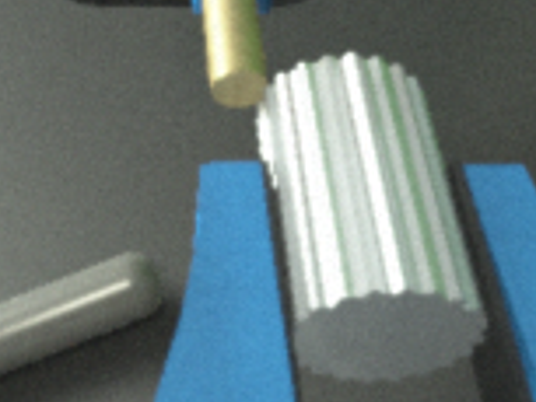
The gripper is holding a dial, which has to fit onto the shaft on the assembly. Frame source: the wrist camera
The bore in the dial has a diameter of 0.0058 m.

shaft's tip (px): [239, 89]
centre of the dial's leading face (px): [339, 106]
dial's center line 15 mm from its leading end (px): [369, 257]

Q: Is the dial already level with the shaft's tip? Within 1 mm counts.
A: yes
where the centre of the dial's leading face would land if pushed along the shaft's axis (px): [338, 103]
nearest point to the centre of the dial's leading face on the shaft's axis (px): [239, 92]

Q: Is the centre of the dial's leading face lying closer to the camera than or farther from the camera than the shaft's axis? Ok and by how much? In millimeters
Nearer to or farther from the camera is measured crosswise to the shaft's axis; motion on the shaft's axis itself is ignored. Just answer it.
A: 4.1 mm farther

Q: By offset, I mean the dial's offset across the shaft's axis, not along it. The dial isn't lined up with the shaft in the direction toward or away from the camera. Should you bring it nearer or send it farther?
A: Nearer
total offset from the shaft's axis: 9.9 mm
